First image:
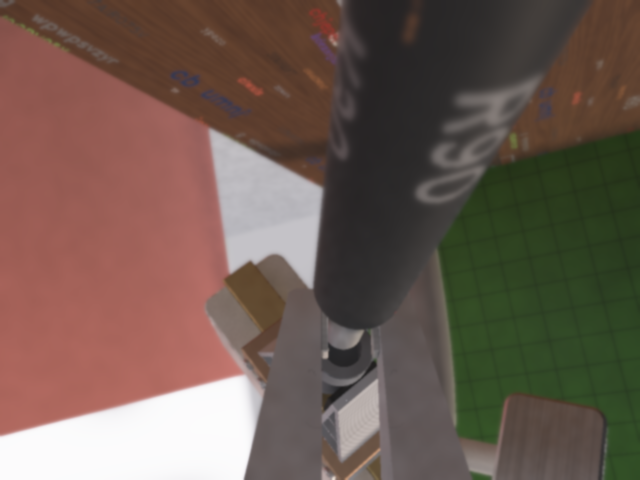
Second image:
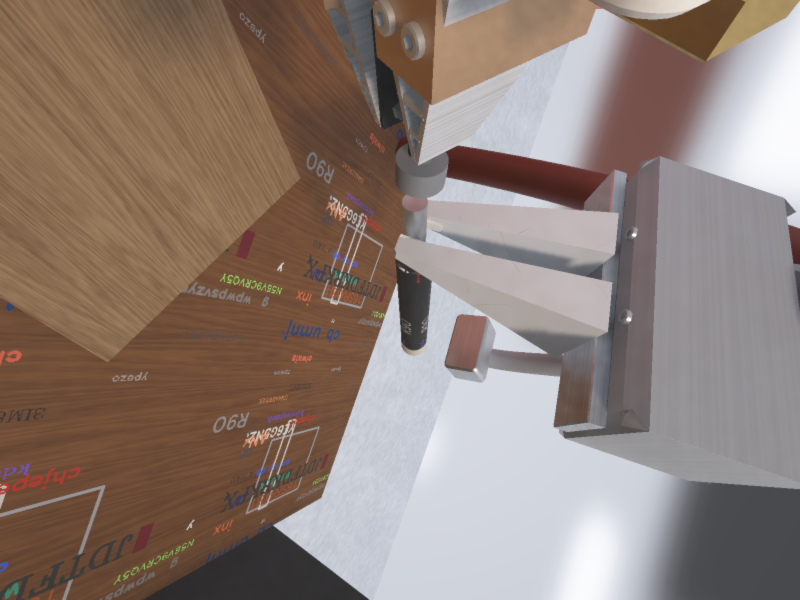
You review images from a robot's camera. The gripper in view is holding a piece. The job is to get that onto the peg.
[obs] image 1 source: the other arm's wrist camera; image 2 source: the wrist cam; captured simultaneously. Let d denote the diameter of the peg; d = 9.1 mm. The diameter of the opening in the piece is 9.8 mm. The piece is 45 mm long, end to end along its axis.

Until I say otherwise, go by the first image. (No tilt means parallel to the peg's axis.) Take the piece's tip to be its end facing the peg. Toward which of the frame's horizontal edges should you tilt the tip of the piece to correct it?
Toward the bottom edge

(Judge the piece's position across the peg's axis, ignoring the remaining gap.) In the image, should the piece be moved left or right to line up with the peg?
Left

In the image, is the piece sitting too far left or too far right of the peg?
Right

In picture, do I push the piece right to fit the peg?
No

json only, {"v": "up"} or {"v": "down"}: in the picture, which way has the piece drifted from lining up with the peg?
{"v": "down"}

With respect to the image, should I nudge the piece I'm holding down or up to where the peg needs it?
up

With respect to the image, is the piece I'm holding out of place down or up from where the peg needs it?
down

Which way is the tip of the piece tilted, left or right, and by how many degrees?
Right, 3 degrees

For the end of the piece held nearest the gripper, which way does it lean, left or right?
left
